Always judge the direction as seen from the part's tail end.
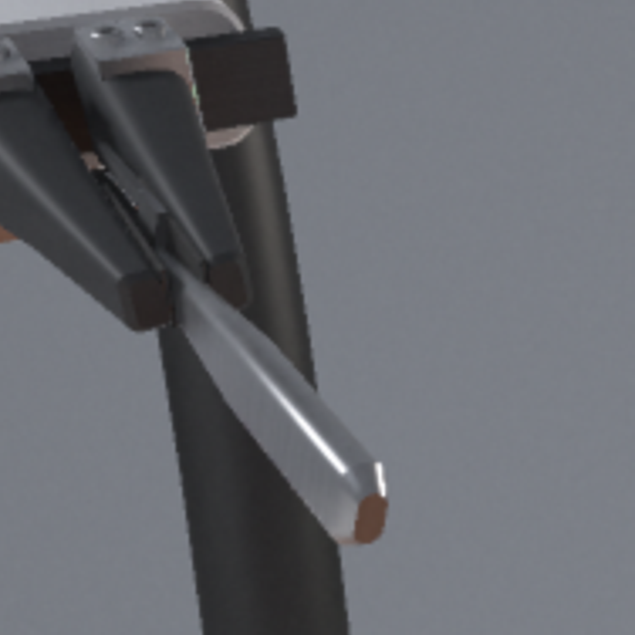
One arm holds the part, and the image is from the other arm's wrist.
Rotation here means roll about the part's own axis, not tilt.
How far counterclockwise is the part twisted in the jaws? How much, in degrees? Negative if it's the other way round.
18

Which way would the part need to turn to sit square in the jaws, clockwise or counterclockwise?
clockwise
